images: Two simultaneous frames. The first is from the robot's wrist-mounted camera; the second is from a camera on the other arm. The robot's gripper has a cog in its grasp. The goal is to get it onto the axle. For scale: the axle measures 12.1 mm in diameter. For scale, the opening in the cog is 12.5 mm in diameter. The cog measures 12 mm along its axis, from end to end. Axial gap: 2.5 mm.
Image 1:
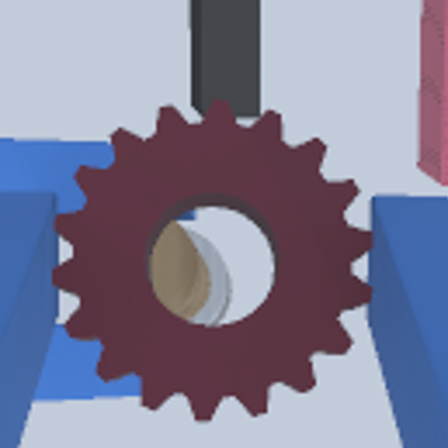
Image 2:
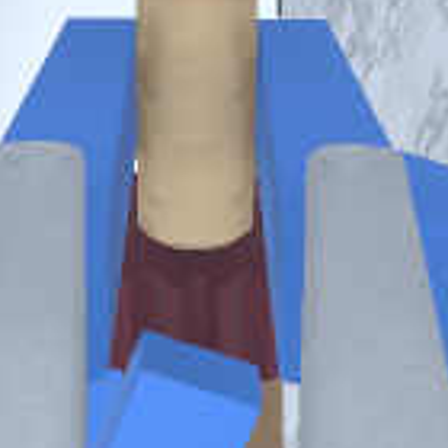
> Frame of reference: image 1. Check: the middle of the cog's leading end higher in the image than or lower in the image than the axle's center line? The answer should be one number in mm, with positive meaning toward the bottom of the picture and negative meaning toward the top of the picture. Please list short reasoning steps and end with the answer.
Leading end at (211, 268), axle at (138, 265)
Gap along the axis ≈ 2.5 mm
Pushed straight on, it lands at (212, 268)
Its miss has a component of 3.8 px toward the bottom of the picture
Scale that way ≈ 9.68 px/mm
Offset = 3.8 / 9.68 = 0.4 mm
So: +0.4
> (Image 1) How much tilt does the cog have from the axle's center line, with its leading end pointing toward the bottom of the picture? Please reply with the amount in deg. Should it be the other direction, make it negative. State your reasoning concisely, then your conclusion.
Leading end at (211, 268)
10 mm back along its center line: (212, 260)
If it were straight, that would be at (209, 263)
The difference has a component of 3.4 px toward the top of the picture
At about 10.54 px/mm, that's 3.4 / 10.54 = 0.3 mm
Its back end leans asin(0.3 / 10) = 2° that way, so its leading end points toward the bottom of the picture
So: +2
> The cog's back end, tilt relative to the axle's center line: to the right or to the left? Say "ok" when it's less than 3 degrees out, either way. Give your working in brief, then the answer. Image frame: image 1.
Leading end at (211, 268)
10 mm back along its center line: (212, 260)
If it were straight, that would be at (209, 263)
The difference has a component of 2.3 px to the right
At about 10.62 px/mm, that's 2.3 / 10.62 = 0.2 mm
Its back end leans asin(0.2 / 10) = 1° that way, so its leading end points to the left
So: ok
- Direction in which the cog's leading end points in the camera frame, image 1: [0.03, 0.12, 0.99]
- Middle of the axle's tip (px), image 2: (194, 228)
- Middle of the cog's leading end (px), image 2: (191, 218)
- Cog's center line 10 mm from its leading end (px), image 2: (193, 299)
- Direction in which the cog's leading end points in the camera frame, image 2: [-0.03, -0.95, -0.32]
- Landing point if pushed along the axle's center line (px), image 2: (191, 198)
